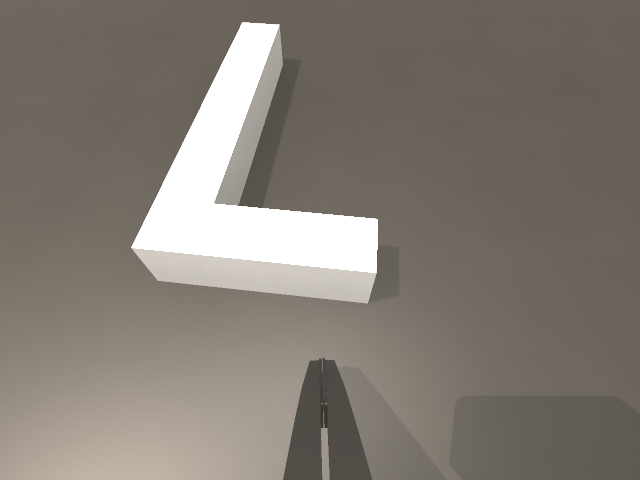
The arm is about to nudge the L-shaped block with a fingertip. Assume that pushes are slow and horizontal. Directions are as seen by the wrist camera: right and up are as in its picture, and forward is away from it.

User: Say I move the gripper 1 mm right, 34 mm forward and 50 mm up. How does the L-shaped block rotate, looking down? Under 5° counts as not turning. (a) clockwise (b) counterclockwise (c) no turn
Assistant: b
